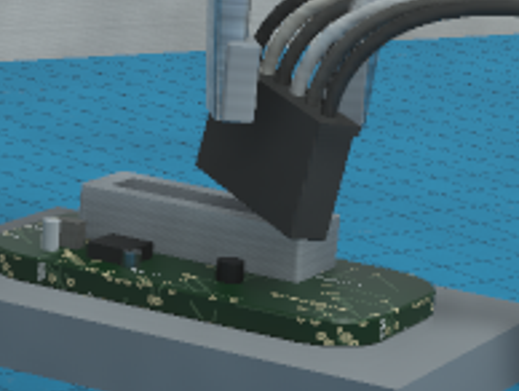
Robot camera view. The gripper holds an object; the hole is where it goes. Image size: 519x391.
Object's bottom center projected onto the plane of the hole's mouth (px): (257, 218)
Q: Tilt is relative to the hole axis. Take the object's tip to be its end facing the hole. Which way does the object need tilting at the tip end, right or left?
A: Right
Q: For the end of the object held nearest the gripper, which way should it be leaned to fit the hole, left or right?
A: left
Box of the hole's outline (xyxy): [110, 177, 312, 222]
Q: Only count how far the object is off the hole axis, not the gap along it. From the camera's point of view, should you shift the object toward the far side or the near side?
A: The far side
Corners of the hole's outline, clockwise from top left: (110, 184), (132, 177), (312, 214), (292, 222)
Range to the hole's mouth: 57.8 cm
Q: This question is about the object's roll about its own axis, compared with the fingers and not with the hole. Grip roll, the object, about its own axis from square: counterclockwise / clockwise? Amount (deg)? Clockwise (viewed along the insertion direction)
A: 21.1° counterclockwise
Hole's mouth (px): (210, 199)
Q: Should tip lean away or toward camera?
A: toward
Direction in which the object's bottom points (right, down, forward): [-0.25, 0.94, 0.23]
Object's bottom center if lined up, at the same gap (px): (212, 184)
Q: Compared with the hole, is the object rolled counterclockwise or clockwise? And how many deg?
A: 34.3° clockwise
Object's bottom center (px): (258, 202)
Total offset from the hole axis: 15.3 mm
